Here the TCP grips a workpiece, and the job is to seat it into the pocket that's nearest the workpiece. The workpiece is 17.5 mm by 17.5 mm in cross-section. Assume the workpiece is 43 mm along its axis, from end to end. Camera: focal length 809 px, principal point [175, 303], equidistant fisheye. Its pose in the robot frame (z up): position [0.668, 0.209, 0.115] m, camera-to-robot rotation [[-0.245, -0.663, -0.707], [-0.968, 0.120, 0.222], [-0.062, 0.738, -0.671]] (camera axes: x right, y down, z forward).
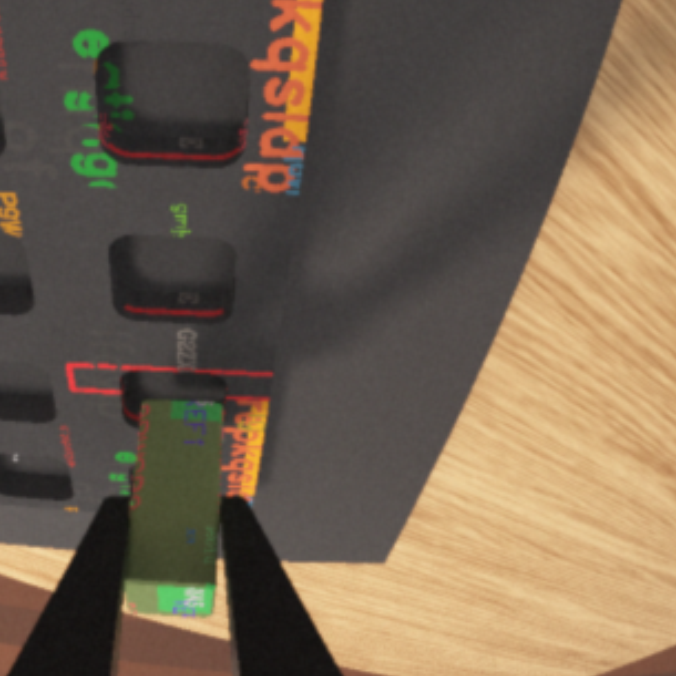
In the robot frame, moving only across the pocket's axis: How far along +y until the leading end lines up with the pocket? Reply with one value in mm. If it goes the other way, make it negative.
+2.0
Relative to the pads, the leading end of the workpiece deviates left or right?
Right
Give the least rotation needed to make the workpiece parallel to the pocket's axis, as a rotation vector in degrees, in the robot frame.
[0, 0, 0]
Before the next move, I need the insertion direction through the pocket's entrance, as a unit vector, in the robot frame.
[0.00, 0.00, -1.00]
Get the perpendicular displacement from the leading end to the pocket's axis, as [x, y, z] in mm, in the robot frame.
[1.7, 2.0, 0.0]
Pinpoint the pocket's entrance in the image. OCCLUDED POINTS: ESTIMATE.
[173, 402]
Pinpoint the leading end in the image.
[182, 421]
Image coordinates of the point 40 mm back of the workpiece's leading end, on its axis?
[170, 588]
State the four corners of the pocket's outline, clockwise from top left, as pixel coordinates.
[118, 367], [228, 373], [223, 433], [123, 428]
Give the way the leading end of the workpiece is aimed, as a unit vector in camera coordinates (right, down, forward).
[0.06, -0.74, 0.67]
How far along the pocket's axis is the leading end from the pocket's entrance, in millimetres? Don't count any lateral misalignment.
4.2 mm
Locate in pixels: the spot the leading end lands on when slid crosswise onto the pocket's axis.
[172, 418]
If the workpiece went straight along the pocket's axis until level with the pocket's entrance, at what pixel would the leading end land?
[183, 406]
